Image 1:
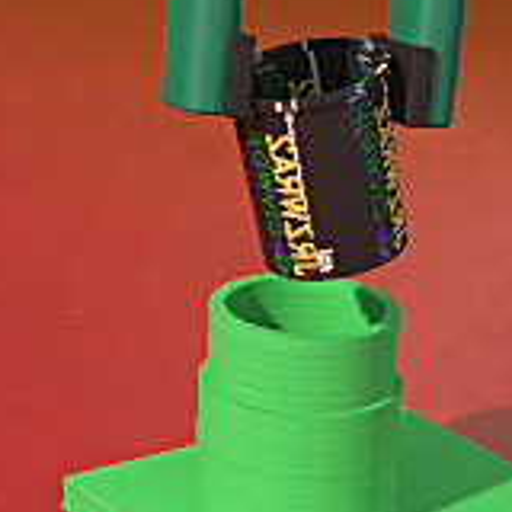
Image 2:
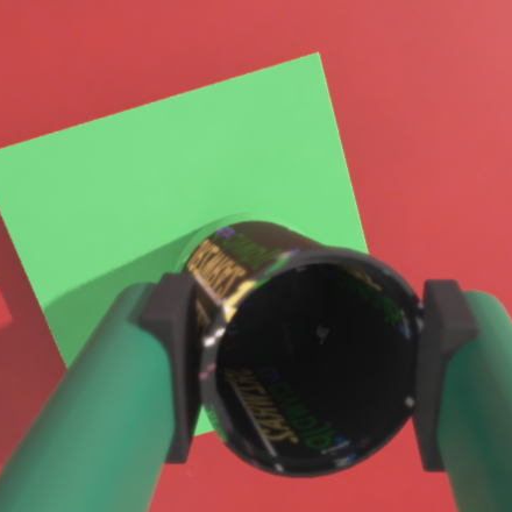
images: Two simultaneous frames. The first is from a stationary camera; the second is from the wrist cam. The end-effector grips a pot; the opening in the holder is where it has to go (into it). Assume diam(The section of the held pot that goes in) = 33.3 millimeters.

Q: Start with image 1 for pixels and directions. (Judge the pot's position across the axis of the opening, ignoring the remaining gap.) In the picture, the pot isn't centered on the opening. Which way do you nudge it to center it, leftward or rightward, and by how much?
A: Leftward, 6.4 mm

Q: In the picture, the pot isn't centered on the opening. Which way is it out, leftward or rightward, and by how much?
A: Rightward, 6.4 mm

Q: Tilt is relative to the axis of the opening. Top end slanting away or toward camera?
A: toward

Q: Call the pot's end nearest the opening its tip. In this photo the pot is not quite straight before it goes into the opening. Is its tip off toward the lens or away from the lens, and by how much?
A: Away from the lens, 5°

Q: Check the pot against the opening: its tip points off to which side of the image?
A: Right

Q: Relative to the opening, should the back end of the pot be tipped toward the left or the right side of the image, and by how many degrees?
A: Toward the right side, 13 degrees

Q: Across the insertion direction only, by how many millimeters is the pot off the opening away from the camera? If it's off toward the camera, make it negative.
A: -15.4 mm

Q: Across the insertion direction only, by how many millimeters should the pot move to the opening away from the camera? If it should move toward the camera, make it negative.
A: +15.4 mm

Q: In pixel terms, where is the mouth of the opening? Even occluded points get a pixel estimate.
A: (305, 305)

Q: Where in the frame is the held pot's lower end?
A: (335, 249)

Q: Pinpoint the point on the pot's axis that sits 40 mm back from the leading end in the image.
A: (306, 83)

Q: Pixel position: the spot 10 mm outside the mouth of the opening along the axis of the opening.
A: (307, 265)

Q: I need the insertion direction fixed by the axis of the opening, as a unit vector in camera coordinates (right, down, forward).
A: [-0.07, 0.88, 0.47]

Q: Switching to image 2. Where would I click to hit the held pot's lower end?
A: (253, 298)

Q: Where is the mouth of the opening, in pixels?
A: (253, 342)

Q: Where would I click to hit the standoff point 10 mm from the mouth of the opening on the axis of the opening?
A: (253, 356)

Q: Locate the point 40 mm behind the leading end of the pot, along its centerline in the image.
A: (314, 362)

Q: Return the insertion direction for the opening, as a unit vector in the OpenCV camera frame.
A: [-0.07, -0.33, 0.94]

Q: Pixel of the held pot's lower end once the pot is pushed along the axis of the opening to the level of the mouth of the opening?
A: (252, 277)

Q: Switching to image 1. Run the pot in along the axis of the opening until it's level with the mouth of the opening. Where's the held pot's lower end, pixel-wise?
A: (331, 330)
